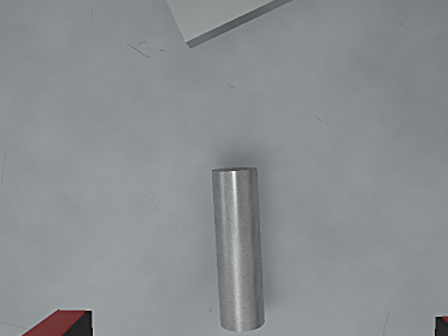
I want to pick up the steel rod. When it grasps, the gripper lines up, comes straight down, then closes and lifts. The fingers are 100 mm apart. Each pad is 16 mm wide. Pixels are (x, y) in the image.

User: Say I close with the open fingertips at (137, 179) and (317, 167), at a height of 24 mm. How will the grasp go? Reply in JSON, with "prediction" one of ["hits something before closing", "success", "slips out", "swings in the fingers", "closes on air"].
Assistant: {"prediction": "slips out"}
